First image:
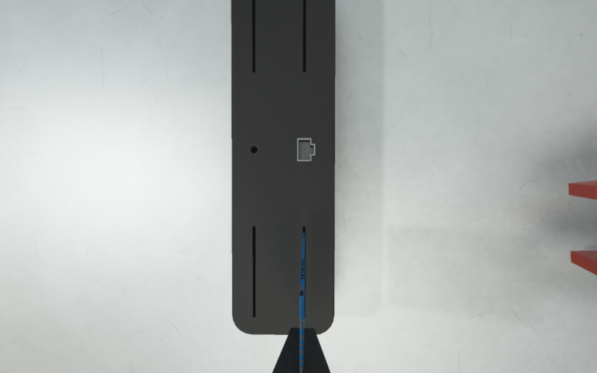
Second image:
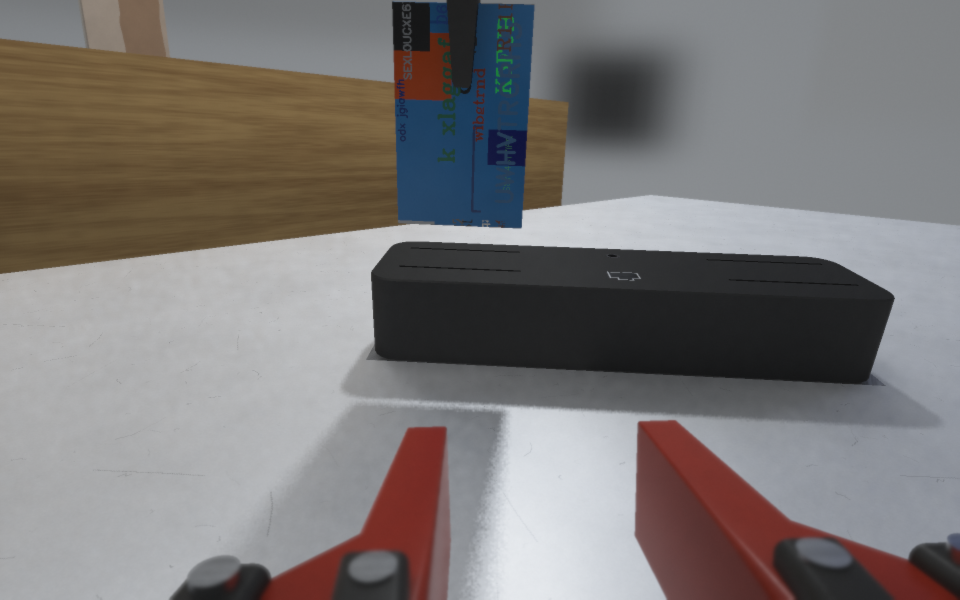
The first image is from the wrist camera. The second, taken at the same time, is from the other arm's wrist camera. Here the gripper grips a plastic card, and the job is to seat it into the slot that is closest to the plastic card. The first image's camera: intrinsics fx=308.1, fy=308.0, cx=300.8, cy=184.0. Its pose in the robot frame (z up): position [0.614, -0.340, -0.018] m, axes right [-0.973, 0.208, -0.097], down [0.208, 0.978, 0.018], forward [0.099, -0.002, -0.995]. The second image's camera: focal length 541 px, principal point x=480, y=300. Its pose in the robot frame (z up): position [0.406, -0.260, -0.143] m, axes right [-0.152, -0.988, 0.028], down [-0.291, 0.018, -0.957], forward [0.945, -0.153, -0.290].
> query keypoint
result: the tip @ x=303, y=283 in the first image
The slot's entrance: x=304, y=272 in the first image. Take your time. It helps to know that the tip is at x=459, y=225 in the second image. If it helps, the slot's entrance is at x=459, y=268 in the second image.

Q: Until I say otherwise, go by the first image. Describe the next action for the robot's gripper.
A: It's lined up and straight, so slide it straight in.

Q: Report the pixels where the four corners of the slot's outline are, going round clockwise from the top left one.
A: x=302, y=227, x=305, y=227, x=305, y=316, x=302, y=316

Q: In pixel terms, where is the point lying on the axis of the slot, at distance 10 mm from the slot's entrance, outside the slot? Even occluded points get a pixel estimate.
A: x=303, y=277

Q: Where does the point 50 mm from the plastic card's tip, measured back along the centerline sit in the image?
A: x=302, y=328

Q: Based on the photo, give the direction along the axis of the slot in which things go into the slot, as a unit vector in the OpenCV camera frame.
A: [0.02, -0.02, 1.00]

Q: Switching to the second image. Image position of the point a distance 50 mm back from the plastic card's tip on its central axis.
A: x=461, y=104

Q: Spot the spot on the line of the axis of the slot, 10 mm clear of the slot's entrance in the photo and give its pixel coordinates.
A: x=459, y=247

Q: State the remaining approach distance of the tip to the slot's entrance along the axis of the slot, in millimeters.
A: 20 mm

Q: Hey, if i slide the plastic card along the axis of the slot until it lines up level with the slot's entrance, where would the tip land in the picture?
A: x=459, y=268

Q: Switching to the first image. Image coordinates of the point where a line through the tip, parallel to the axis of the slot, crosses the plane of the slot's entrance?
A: x=304, y=272
